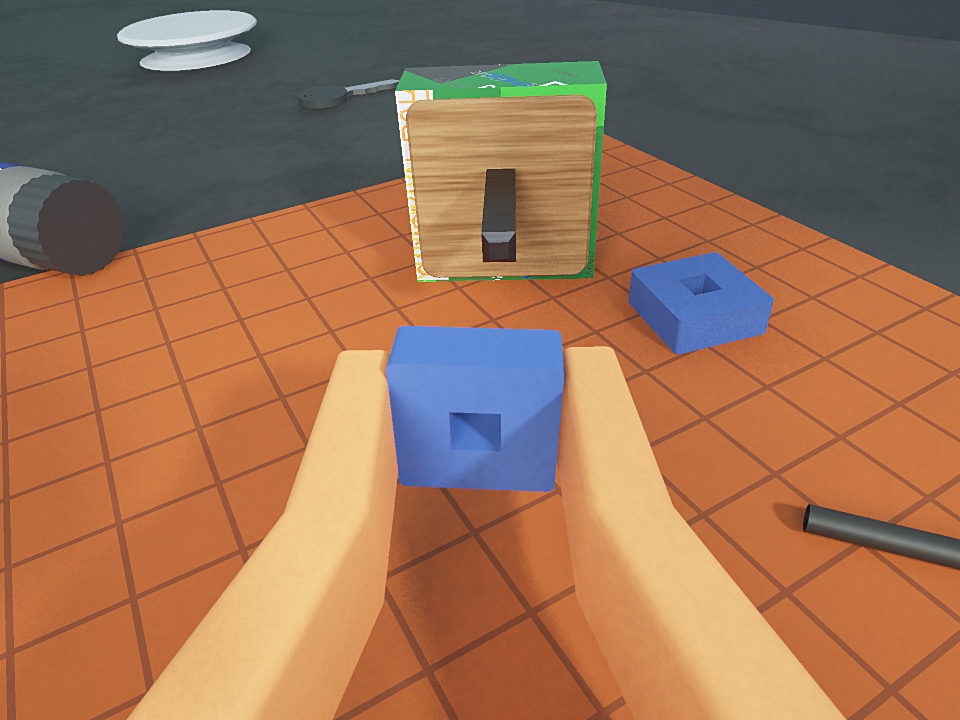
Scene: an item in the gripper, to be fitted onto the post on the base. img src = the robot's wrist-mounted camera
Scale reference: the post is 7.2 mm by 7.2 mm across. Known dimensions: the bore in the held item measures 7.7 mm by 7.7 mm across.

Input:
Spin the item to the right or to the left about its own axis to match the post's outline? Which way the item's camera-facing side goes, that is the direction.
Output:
left

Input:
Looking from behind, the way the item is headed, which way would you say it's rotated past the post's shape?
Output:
Clockwise.

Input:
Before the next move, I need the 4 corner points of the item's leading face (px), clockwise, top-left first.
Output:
[396, 324], [562, 329], [552, 449], [408, 443]

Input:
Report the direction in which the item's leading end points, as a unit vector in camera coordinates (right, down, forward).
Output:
[0.06, -0.60, 0.79]

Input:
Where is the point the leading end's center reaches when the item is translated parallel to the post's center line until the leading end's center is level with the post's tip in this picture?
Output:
[487, 259]

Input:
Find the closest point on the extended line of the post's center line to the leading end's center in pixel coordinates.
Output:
[494, 381]

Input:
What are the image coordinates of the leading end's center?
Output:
[479, 390]

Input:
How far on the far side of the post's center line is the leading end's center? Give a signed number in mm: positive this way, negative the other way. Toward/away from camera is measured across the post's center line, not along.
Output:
2.2

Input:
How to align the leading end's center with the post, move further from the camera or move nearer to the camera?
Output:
nearer

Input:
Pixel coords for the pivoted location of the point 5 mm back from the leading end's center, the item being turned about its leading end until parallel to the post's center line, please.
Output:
[478, 411]

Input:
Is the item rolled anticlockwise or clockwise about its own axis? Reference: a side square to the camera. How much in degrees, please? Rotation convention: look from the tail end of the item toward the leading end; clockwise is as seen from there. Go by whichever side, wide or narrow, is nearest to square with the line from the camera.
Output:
4.8 deg anticlockwise

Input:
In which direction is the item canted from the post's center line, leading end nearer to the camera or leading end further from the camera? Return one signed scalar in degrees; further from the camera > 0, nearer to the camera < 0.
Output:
0.8

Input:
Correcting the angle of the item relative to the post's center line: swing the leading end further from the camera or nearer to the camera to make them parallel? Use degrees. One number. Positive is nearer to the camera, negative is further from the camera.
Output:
0.8

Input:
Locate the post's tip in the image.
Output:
[498, 250]

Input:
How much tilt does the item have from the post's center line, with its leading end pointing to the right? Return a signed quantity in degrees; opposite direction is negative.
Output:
1.3
